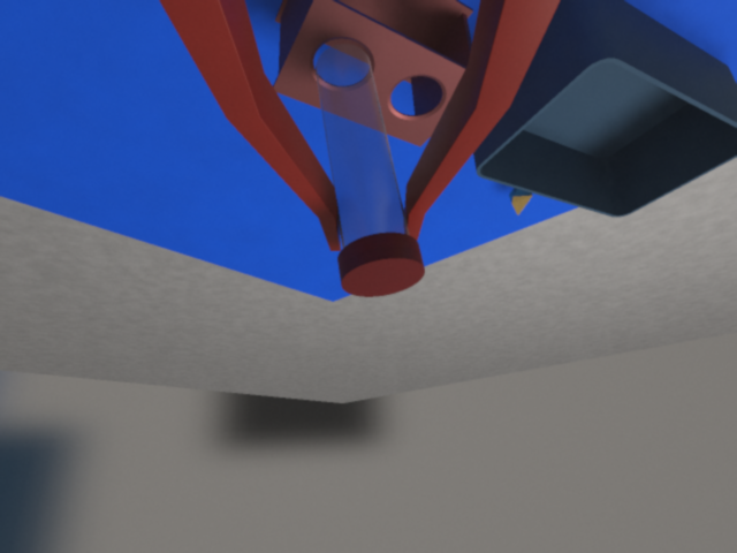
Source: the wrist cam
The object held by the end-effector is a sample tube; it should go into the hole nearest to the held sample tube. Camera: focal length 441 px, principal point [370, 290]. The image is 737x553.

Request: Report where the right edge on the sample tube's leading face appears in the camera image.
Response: [367, 65]
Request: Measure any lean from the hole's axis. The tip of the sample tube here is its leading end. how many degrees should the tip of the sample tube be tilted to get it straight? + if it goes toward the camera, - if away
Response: +2.3°
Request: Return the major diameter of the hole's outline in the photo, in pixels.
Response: 57 px
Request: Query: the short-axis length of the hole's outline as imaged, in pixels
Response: 48 px
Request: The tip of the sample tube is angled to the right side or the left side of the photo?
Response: It is angled to the left side.
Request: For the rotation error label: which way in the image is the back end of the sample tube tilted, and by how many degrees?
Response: Right, 6.3°
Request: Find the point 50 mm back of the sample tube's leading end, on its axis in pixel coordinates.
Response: [357, 144]
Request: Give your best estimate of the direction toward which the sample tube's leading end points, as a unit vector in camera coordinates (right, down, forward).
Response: [-0.16, -0.90, 0.40]
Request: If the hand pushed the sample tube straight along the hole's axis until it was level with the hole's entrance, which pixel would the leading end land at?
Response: [342, 63]
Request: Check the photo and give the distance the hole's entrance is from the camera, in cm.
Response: 25.2 cm
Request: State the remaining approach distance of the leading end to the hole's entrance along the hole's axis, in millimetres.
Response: 2.9 mm
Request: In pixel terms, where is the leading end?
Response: [342, 67]
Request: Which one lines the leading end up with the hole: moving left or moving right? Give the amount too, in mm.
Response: left, 0.2 mm
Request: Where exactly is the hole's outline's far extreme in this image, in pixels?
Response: [343, 88]
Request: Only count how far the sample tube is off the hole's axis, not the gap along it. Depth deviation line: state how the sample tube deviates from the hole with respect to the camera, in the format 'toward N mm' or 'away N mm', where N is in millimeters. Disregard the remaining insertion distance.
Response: toward 1.4 mm
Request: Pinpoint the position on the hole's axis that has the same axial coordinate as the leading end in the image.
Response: [342, 70]
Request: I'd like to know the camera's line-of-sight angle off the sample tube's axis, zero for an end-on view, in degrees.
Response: 39.5°
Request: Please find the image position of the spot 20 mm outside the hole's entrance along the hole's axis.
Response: [343, 95]
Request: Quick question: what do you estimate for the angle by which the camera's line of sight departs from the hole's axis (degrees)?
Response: 41.1°
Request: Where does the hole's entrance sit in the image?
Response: [342, 65]
